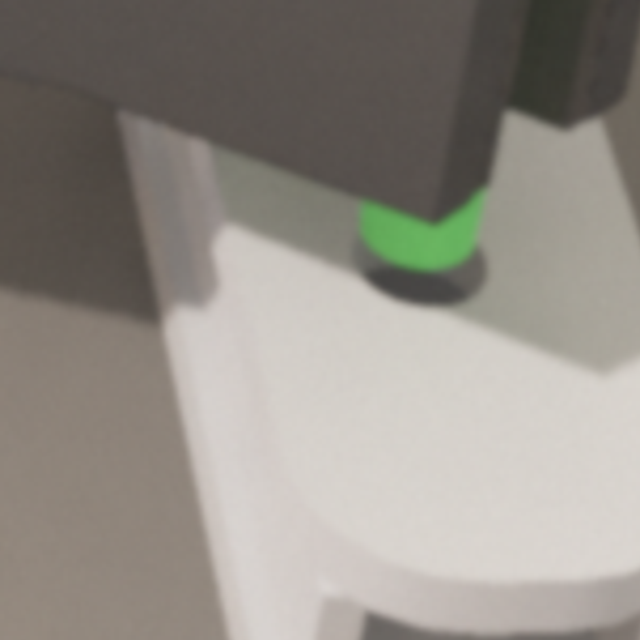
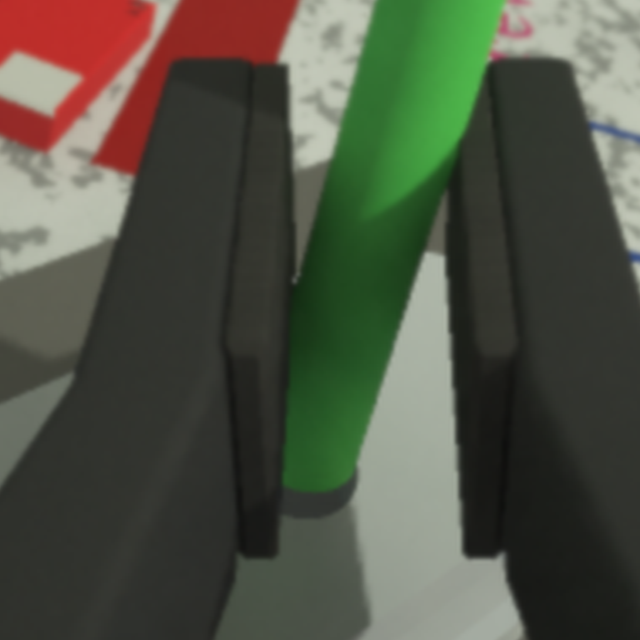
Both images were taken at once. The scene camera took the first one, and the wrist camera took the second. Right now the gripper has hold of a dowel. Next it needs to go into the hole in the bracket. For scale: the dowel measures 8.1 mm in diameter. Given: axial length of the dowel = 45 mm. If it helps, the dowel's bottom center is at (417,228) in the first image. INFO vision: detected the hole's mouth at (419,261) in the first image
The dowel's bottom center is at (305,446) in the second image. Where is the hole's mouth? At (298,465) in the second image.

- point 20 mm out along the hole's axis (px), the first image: (464,38)
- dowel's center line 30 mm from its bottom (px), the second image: (402,125)
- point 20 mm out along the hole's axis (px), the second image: (358,264)
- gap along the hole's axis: 2.7 mm
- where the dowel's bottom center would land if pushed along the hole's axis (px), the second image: (298,472)
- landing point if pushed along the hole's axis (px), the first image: (411,257)
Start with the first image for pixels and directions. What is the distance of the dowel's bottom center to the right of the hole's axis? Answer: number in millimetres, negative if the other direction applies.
-0.6
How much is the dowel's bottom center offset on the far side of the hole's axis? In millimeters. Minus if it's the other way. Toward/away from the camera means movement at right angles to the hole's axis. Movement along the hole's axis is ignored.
+0.3
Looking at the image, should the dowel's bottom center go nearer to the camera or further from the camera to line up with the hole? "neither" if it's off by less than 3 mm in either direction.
neither
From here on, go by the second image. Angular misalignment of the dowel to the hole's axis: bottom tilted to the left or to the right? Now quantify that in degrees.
0 degrees
